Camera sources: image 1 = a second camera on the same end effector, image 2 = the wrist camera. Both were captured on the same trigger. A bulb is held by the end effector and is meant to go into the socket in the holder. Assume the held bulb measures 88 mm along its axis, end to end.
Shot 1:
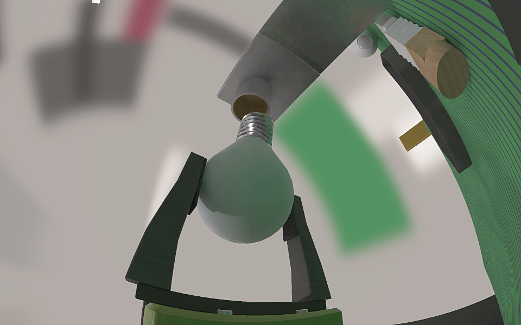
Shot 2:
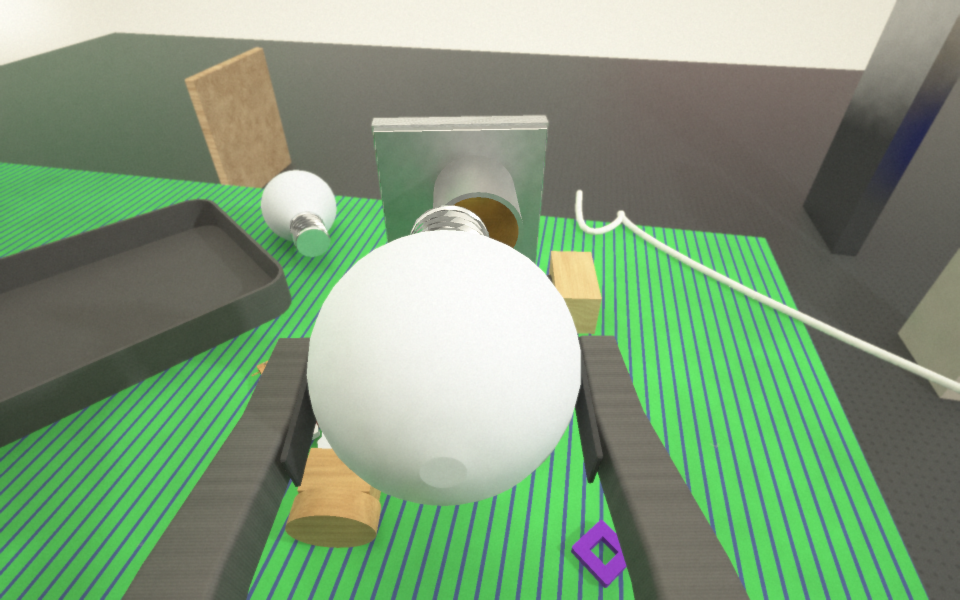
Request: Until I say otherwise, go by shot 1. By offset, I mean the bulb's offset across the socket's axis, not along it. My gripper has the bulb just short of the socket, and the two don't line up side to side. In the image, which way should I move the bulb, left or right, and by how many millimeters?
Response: Left, 7 mm

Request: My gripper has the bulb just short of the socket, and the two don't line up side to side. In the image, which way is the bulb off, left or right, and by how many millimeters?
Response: Right, 7 mm

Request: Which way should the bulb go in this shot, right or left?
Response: It should go left.

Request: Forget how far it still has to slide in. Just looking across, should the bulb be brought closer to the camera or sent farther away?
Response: closer

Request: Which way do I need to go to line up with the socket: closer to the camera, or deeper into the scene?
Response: Closer to the camera.

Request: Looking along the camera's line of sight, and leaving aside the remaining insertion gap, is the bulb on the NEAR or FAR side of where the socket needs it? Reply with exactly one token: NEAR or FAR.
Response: FAR

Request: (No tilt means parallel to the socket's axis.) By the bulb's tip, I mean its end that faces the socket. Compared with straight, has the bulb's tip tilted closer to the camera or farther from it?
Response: Closer to the camera.

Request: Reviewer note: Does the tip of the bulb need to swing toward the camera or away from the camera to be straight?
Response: The tip needs to swing 6° away from the camera.

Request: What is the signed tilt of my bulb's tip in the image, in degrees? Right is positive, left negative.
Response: 2°

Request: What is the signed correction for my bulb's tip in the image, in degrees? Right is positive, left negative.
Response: -2°
